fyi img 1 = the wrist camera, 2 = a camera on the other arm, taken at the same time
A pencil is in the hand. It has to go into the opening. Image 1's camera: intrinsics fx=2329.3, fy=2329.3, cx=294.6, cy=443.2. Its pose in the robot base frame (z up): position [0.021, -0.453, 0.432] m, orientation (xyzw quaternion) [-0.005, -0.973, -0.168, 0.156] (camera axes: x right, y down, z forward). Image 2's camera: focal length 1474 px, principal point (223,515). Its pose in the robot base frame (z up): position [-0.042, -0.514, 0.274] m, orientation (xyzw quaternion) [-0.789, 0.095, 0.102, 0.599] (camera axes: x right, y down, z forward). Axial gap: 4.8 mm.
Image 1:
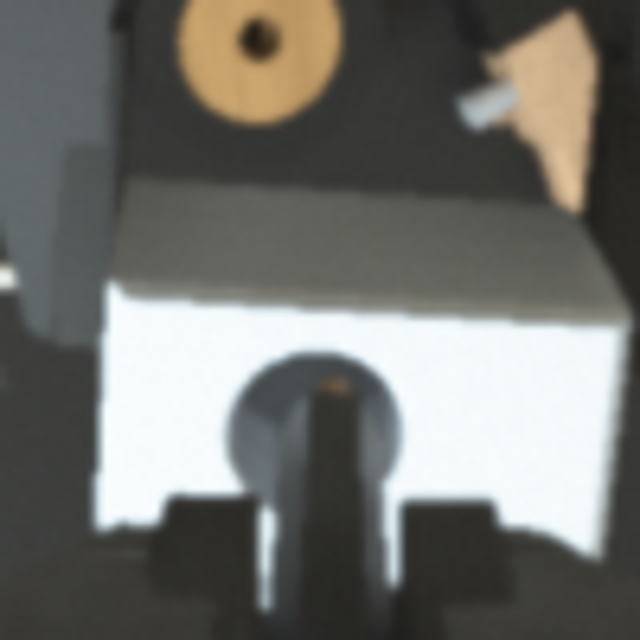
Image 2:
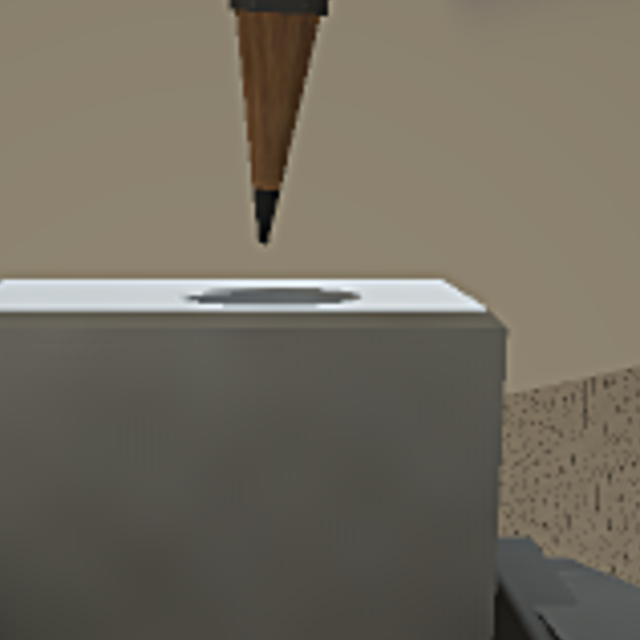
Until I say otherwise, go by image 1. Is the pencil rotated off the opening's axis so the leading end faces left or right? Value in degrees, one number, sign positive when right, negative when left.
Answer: 2

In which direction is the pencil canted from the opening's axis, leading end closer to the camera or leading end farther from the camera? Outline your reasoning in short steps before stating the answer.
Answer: If it were straight, the pencil would be seen about 19° from end-on
It's seen about 13° from end-on
Its back end leans 19 - 13 = 6° closer to the camera, so its leading end points farther from the camera
=> Farther

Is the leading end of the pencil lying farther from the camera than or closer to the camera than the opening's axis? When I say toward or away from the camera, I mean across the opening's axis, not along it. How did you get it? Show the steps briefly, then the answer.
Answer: Image 1: leading end at (332,379), opening at (316,435)
Image 2: leading end at (263,243), opening at (267,295)
Let g be the gap along the axis, d the offset away from image 1's camera, and s the offset to the right in image 1
s ≈ 1.9 mm
In image 1 it looks -4.3 mm out along the axis: 0.35 g + 0.94 d - 0.01 s = -4.3
In image 2 it looks 4.1 mm out along the axis: 0.99 g + 0.1 d - 0.02 s = 4.1
Solving: g = 4.8 mm, d = -6.3 mm
=> Closer

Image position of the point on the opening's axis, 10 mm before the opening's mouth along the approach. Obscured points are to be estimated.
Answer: (321,478)

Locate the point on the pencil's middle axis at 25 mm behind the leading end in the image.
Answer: (331,462)

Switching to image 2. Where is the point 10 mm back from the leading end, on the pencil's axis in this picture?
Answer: (271,112)

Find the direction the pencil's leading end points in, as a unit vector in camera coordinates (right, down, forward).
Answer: [-0.06, 0.94, 0.33]

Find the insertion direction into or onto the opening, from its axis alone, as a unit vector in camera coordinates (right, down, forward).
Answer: [0.00, 0.97, 0.25]

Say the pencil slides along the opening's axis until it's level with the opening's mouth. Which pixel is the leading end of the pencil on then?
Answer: (262,304)

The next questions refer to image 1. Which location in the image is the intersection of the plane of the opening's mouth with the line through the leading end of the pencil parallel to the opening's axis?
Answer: (329,361)
